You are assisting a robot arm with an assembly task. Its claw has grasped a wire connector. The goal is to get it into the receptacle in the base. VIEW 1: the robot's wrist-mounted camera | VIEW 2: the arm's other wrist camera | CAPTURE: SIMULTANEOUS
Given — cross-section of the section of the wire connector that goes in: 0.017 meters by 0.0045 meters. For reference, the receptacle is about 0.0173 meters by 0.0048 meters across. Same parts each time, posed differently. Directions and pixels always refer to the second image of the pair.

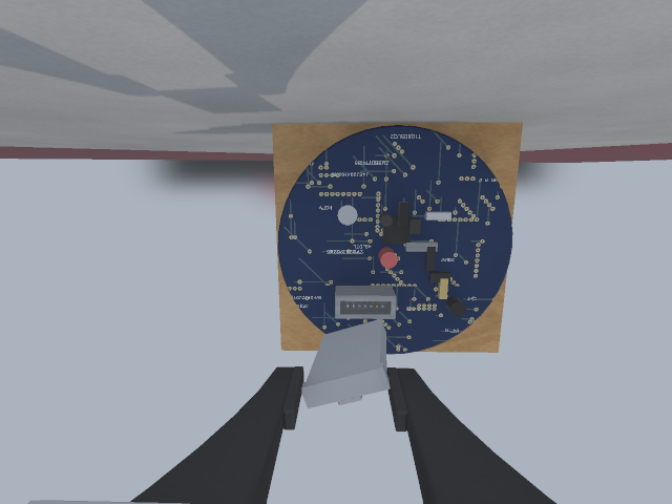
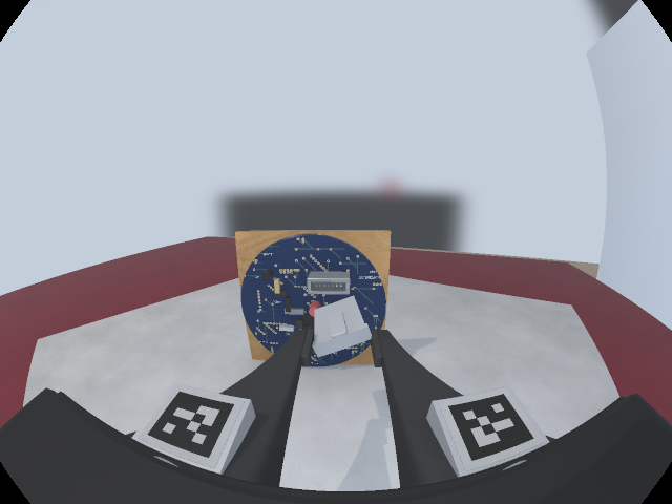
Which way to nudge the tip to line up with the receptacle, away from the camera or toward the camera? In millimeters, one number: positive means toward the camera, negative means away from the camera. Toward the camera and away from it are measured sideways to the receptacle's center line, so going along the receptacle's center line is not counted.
+0.3

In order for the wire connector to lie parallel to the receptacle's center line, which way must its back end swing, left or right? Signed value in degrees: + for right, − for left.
-6

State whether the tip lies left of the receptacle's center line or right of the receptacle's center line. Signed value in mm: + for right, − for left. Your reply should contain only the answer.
+4.2
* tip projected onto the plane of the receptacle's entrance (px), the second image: [337, 288]
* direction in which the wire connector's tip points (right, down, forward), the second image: [-0.08, -0.22, 0.97]
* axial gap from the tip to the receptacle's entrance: 21.4 mm

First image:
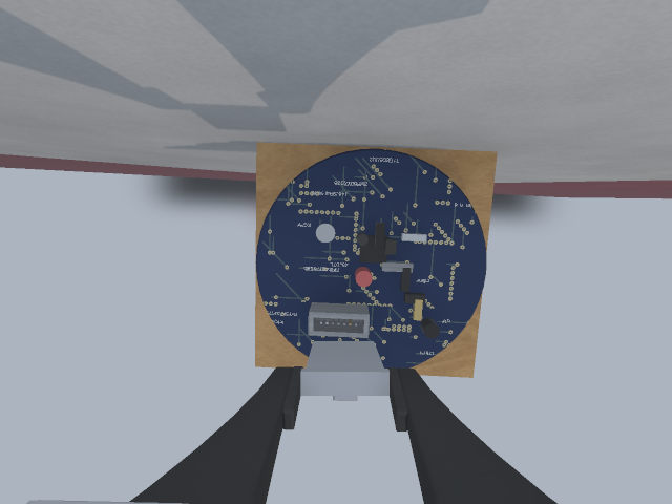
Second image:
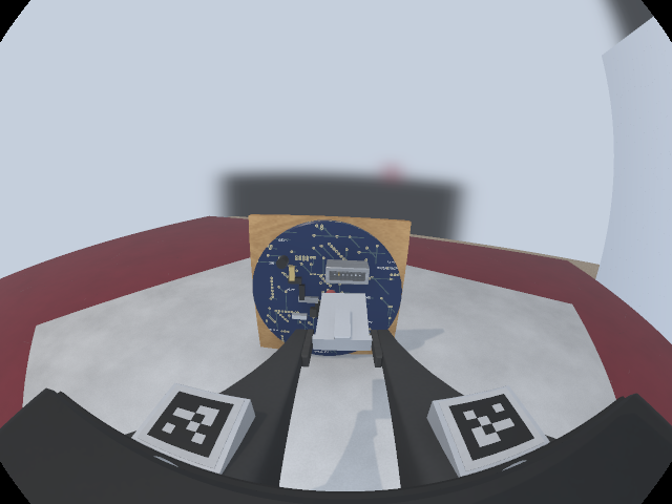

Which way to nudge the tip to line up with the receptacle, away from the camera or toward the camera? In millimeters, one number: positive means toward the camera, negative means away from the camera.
+0.7

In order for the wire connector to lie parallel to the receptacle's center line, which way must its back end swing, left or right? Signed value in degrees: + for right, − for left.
+1

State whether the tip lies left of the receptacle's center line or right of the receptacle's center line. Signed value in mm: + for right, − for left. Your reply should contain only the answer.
-1.7

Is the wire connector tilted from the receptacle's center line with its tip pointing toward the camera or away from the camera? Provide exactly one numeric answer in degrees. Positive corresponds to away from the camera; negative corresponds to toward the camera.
-8
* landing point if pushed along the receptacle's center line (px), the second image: [343, 277]
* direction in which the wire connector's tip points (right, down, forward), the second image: [0.04, -0.43, 0.90]
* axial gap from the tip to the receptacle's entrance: 20.5 mm
